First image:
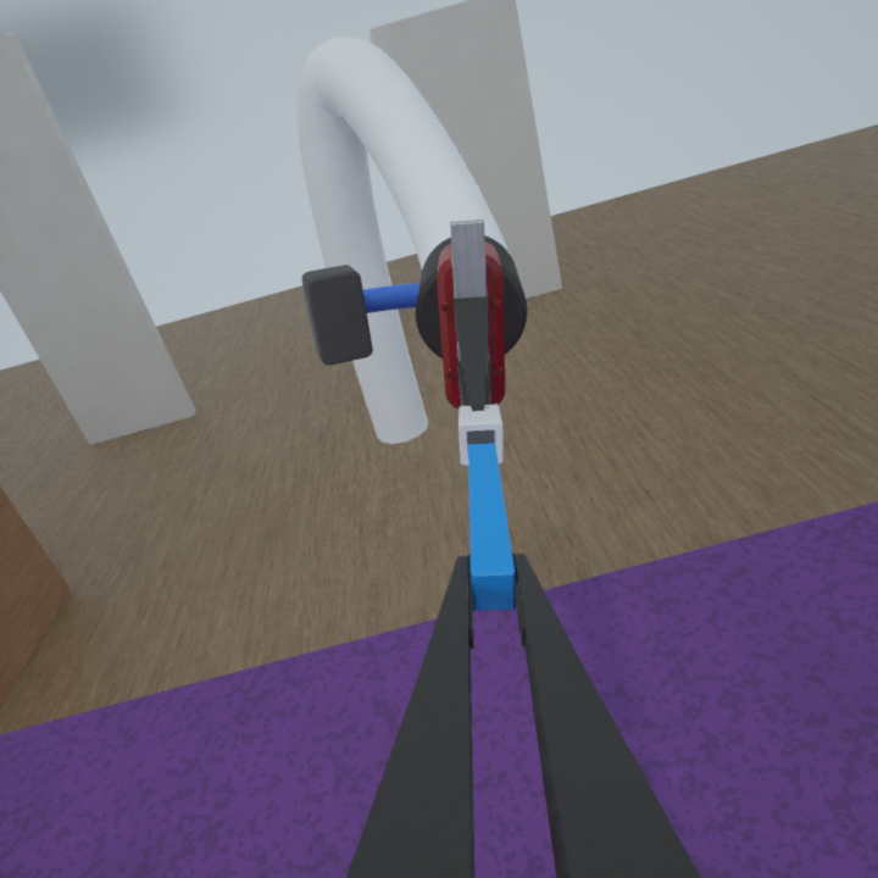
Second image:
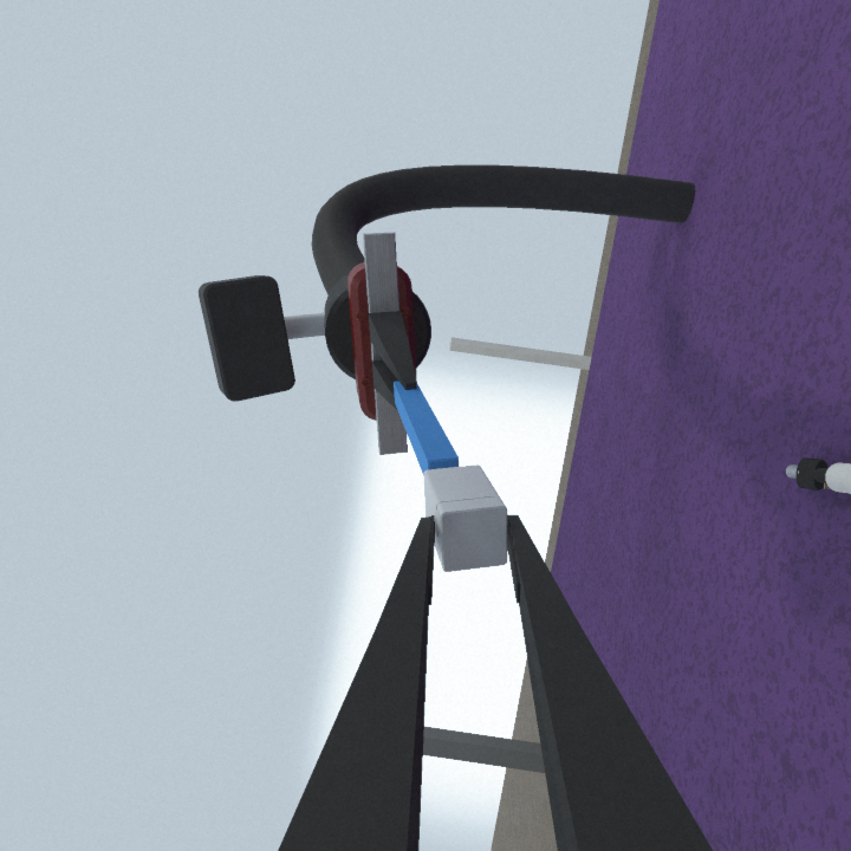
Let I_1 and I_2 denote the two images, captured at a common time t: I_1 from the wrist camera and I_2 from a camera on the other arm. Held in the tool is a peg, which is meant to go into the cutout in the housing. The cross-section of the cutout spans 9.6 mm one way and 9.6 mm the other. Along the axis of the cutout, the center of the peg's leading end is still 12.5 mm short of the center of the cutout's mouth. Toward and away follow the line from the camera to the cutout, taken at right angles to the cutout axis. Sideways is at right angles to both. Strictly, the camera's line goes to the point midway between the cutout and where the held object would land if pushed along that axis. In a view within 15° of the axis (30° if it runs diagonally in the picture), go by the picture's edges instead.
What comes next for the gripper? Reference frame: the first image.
It's lined up and straight, so guide it straight in.
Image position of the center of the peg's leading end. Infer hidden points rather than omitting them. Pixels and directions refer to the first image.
(482, 456)
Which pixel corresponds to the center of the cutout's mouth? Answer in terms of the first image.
(481, 444)
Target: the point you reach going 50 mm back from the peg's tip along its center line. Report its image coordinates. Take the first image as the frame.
(487, 522)
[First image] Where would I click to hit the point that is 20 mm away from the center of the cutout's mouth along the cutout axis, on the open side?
(483, 464)
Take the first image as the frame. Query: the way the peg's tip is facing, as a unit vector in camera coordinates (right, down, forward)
[0.04, -0.30, 0.95]
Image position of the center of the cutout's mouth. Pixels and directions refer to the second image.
(453, 493)
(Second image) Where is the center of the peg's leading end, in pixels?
(444, 474)
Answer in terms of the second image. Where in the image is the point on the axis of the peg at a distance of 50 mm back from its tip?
(417, 417)
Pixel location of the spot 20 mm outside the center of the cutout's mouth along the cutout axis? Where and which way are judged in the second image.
(439, 463)
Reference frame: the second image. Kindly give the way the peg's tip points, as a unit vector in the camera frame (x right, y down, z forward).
[0.15, 0.32, -0.93]
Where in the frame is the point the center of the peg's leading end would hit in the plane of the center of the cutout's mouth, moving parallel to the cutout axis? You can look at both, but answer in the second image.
(453, 493)
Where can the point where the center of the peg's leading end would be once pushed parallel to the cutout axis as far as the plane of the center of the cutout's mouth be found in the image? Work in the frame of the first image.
(481, 444)
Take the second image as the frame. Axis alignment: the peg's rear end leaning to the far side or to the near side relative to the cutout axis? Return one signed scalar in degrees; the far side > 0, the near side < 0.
0
